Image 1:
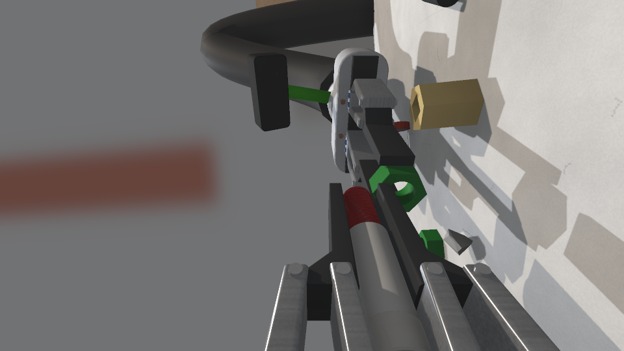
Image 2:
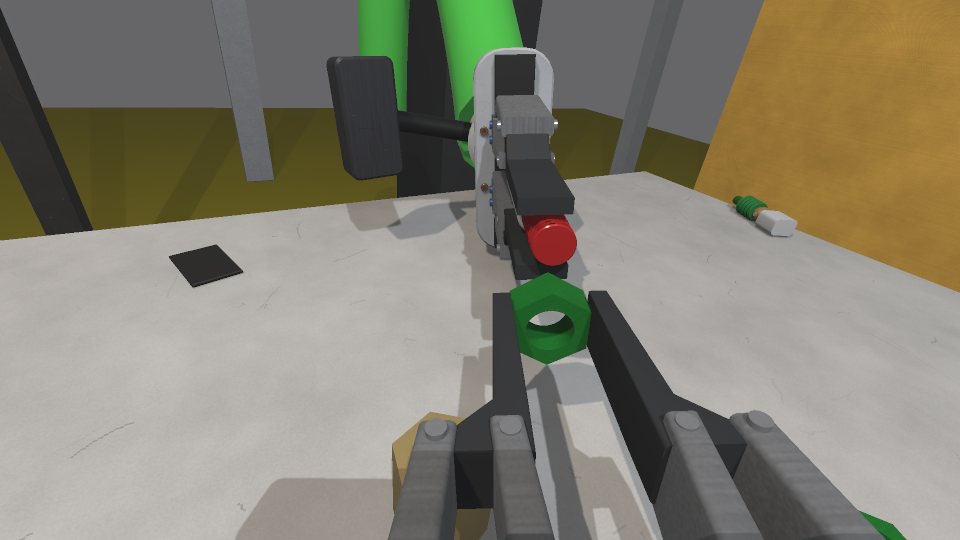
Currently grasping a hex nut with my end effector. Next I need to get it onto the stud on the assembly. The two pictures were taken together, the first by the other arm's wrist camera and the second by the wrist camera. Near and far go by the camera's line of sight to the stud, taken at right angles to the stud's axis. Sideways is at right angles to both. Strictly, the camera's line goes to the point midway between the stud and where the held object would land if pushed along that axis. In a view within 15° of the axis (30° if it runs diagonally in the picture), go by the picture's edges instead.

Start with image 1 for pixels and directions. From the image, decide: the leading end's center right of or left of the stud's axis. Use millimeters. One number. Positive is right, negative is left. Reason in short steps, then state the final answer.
Leading end at (399, 194), stud at (356, 197)
Gap along the axis ≈ 0.9 mm
Pushed straight on, it lands at (400, 194)
Its miss has a component of 42.2 px right
Scale that way ≈ 1.88 px/mm
Offset = 42.2 / 1.88 = 22.4 mm
Answer: 22.4

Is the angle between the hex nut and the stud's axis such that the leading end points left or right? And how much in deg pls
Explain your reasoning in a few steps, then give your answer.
Leading end at (399, 194)
10 mm back along its center line: (395, 183)
If it were straight, that would be at (394, 184)
The difference has a component of 0.8 px right
At about 1.8 px/mm, that's 0.8 / 1.8 = 0.4 mm
Its tail end leans asin(0.4 / 10) = 2° that way, so its leading end points left
Answer: left, 2°

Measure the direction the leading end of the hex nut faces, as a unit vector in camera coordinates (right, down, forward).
[-0.03, 0.52, -0.85]

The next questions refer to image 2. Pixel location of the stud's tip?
(554, 246)

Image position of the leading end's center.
(545, 307)

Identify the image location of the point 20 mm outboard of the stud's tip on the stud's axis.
(566, 274)

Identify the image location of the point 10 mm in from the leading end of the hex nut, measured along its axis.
(548, 324)

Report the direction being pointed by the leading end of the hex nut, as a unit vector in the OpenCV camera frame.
[0.02, -0.50, 0.87]

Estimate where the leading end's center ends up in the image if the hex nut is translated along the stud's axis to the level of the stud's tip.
(544, 306)
